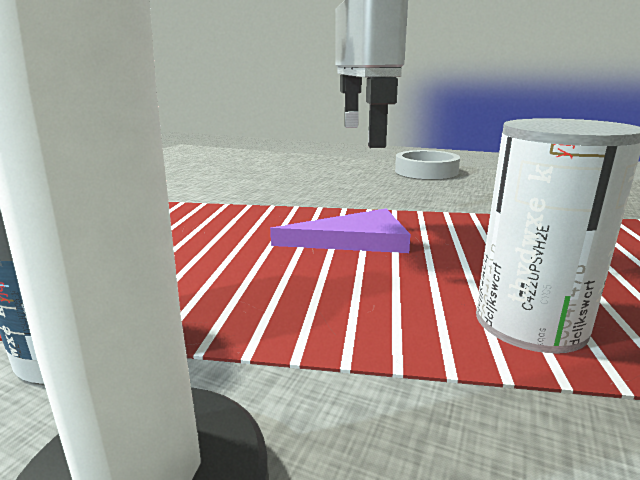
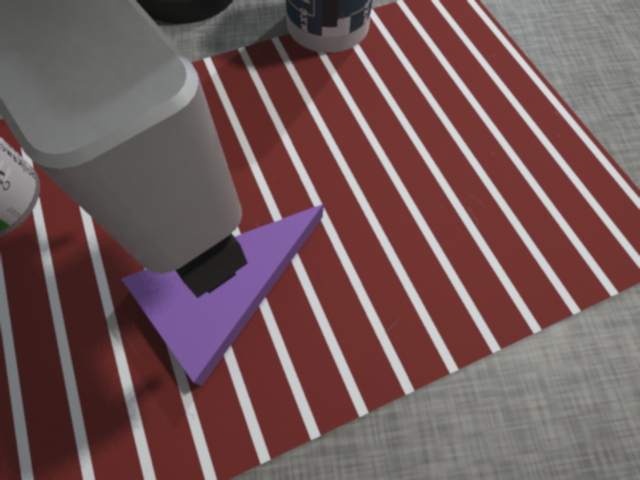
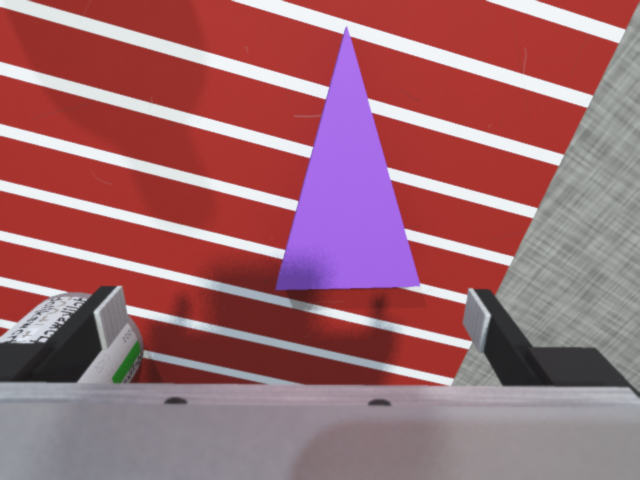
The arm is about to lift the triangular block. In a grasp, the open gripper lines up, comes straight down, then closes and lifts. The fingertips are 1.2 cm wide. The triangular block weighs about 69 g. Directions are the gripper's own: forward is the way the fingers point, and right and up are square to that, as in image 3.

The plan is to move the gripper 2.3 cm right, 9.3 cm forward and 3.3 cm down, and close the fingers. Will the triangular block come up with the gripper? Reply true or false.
true

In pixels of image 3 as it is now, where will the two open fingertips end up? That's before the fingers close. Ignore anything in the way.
(256, 266) and (443, 267)
